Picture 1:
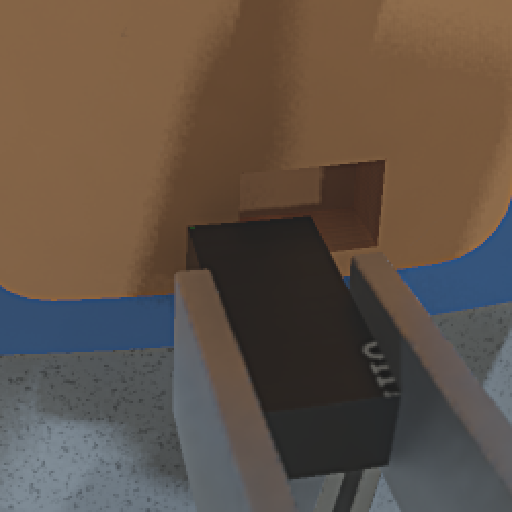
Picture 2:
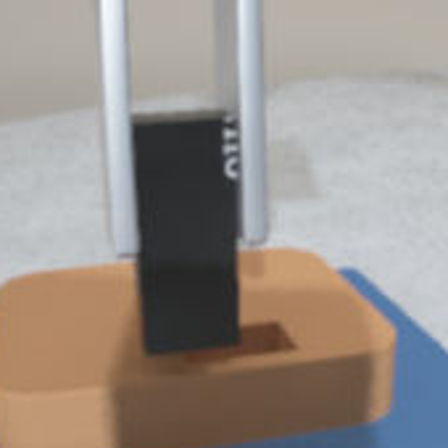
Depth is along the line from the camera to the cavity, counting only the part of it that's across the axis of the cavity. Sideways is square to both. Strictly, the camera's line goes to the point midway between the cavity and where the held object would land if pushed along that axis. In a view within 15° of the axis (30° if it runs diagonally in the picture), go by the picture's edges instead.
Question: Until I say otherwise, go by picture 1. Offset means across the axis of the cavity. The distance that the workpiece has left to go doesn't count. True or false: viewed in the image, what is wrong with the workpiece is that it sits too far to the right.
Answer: False
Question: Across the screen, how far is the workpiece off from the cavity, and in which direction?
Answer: 11.1 mm to the left
